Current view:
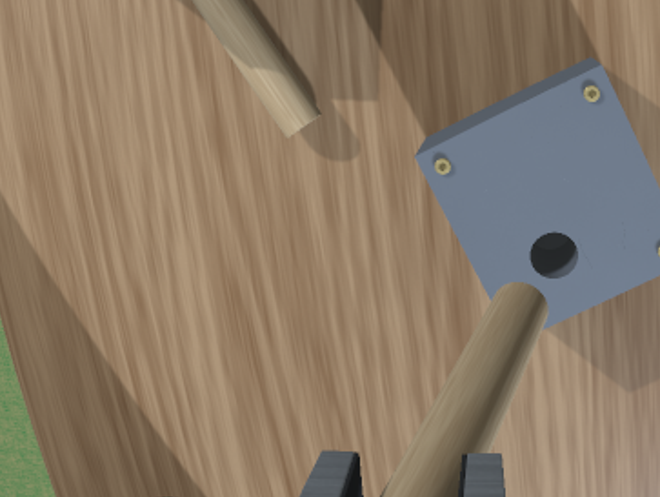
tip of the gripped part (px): (520, 308)
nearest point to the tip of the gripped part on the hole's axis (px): (563, 313)
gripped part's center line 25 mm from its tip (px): (491, 365)
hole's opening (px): (554, 255)
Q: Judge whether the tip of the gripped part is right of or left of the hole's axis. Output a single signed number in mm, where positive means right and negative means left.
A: -9.2
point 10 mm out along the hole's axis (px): (556, 267)
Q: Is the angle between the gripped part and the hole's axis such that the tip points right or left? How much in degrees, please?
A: 14° right
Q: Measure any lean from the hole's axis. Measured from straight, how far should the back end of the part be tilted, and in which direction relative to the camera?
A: 5°, toward the camera
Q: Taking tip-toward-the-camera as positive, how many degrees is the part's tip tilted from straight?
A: 5 degrees
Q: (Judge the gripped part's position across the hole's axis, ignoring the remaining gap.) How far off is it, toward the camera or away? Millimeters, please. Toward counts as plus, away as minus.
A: +2.2 mm
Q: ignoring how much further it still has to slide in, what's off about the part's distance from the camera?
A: it's too close
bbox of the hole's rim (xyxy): [530, 232, 578, 278]
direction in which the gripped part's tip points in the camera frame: [0.23, -0.40, 0.89]
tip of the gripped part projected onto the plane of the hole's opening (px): (518, 251)
